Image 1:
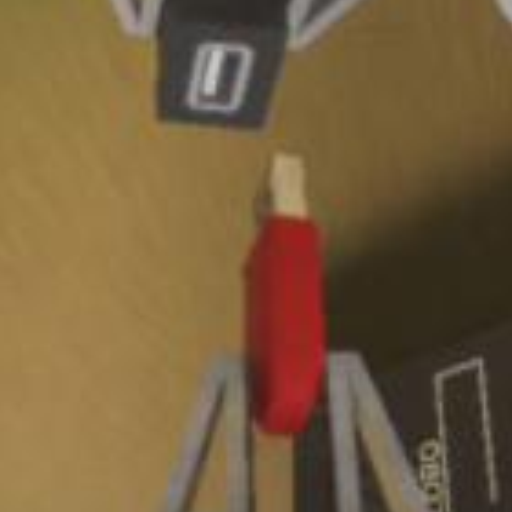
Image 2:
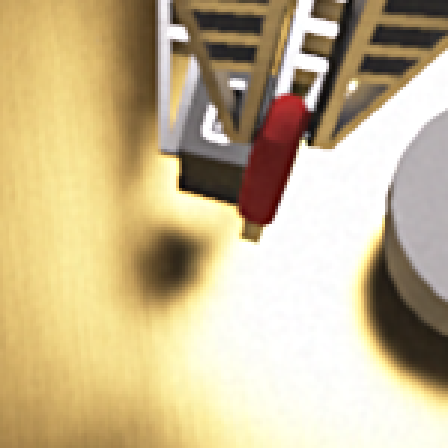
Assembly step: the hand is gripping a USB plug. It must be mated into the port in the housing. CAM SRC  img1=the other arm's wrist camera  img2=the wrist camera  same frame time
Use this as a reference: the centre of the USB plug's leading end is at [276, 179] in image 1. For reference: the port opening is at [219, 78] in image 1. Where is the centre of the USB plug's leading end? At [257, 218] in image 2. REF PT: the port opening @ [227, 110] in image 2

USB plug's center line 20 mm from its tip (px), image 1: [280, 290]
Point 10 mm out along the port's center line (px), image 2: [231, 89]
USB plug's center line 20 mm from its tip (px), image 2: [270, 172]
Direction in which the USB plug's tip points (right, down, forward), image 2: [0.06, 0.46, 0.89]
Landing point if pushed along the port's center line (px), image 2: [257, 219]
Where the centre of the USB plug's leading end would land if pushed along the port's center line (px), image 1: [276, 175]
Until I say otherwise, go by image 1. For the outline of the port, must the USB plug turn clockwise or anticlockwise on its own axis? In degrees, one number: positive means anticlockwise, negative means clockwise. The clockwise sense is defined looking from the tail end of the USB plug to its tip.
5
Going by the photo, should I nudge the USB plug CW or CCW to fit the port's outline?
Nudge it 5° CCW.
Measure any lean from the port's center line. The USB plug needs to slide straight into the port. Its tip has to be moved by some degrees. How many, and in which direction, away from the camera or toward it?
5 degrees, toward the camera.
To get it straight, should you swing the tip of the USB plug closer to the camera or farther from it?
closer
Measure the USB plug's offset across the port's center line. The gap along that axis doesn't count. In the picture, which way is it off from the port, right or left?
right
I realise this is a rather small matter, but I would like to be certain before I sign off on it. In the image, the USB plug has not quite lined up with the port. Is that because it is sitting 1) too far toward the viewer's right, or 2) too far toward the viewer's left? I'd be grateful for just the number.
1
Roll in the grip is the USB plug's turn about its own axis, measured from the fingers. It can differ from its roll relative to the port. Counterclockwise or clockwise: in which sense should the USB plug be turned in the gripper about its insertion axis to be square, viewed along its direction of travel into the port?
Counterclockwise
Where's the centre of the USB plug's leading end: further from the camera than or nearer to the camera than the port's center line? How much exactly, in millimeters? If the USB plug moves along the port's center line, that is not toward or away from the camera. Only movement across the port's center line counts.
24.3 mm further
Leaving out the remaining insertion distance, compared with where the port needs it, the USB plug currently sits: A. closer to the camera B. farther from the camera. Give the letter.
B
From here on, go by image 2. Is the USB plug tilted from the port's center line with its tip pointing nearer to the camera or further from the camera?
Nearer
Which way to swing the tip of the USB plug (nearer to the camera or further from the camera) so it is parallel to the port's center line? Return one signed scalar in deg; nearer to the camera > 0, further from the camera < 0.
-5
